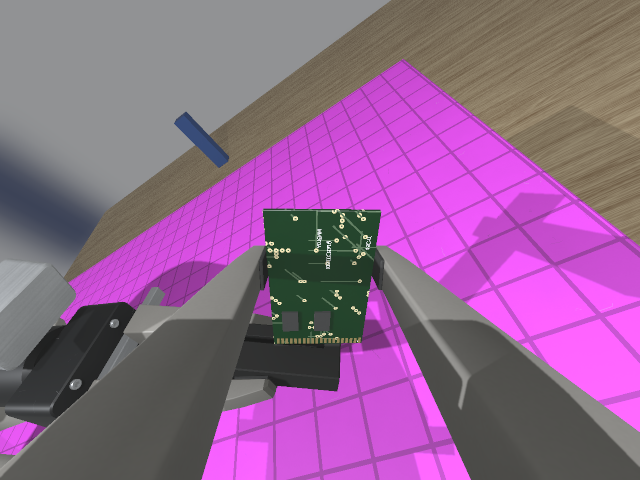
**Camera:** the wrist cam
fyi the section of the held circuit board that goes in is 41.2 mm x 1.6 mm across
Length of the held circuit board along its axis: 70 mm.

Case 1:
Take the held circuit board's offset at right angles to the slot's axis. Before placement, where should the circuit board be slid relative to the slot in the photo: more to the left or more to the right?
It should be slid more to the left.

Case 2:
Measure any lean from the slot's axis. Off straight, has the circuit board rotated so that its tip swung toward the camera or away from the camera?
Toward the camera

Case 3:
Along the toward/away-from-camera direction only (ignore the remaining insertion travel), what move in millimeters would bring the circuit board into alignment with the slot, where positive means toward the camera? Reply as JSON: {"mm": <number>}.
{"mm": -3}

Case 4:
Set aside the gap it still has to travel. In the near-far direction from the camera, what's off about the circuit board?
It's too near the camera.

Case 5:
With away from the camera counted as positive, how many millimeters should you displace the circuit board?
3 mm

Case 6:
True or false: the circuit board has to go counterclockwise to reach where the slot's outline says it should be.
False.

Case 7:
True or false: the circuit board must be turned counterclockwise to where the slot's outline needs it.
False

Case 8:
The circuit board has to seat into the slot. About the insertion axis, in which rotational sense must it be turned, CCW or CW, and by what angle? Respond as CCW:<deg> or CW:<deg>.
CW:6.1
